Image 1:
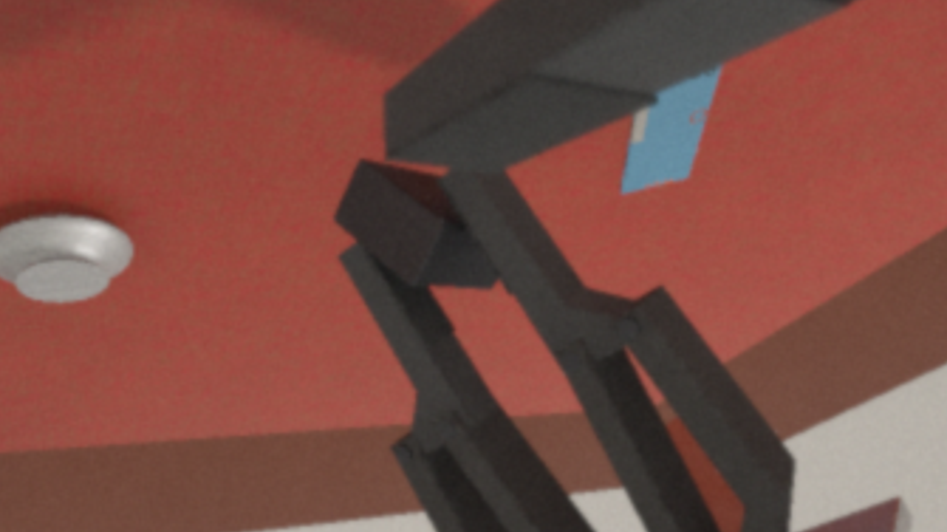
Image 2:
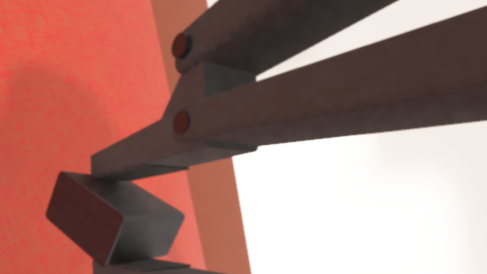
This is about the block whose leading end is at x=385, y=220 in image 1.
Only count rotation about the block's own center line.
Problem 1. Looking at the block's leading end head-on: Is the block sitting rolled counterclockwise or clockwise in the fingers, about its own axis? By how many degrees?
Counterclockwise, 29 deg
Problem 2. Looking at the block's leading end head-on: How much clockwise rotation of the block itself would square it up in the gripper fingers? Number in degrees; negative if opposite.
+29
